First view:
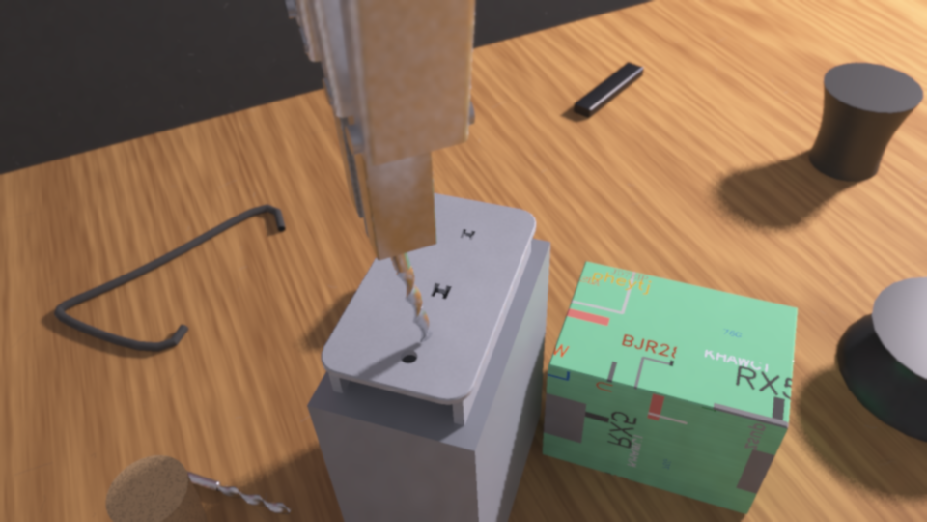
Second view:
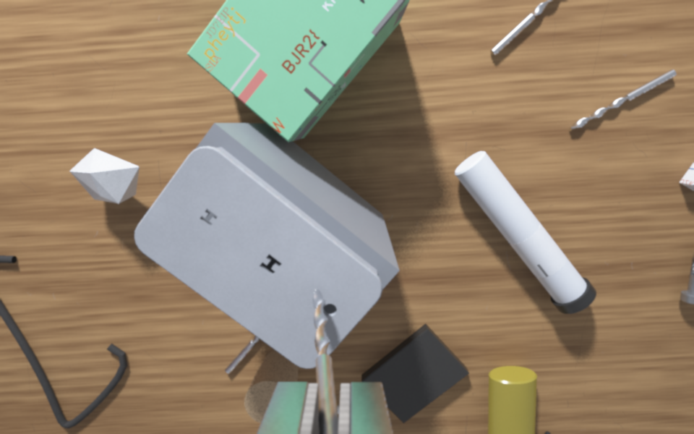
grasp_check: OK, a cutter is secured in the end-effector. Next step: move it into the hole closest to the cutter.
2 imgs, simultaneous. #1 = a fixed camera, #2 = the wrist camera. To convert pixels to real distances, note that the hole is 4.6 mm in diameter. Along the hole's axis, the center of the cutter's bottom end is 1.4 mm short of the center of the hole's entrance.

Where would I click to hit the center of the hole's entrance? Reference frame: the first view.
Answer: (409, 356)

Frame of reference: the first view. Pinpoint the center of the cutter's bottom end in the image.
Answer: (426, 336)

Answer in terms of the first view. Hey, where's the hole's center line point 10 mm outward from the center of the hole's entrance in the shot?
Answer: (405, 332)

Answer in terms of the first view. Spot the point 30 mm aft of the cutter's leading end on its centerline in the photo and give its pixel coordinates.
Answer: (405, 274)

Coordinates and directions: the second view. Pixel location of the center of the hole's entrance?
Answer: (329, 310)

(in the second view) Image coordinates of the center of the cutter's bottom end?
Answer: (318, 294)

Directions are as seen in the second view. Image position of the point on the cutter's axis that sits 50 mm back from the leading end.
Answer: (327, 408)

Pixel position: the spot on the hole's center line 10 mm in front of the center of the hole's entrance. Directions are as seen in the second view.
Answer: (328, 323)

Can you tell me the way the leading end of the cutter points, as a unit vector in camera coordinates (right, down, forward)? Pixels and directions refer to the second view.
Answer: [-0.10, -0.35, 0.93]

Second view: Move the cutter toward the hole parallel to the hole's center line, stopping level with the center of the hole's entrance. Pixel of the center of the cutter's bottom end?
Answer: (318, 292)

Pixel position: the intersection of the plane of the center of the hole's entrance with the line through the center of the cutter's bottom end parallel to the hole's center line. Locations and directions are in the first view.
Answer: (426, 340)

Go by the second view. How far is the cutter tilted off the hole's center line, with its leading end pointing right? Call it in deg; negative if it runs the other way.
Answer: -8.0

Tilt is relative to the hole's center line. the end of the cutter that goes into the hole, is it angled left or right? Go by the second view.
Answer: left

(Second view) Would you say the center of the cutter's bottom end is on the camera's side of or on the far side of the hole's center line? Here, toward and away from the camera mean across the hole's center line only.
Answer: Camera's side

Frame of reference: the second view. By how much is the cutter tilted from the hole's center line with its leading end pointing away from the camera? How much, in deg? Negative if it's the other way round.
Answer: -6.8

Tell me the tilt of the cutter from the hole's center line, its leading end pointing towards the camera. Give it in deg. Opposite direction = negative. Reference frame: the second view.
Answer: 6.8
